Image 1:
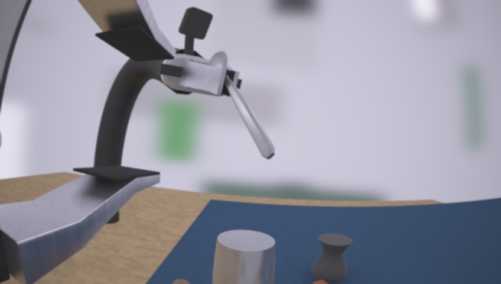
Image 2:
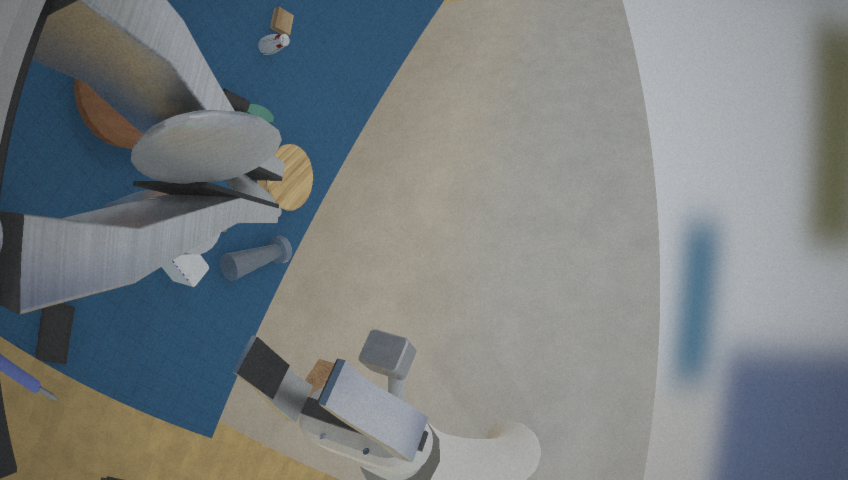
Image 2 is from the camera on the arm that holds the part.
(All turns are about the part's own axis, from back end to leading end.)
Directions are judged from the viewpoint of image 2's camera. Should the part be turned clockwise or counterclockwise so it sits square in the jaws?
clockwise
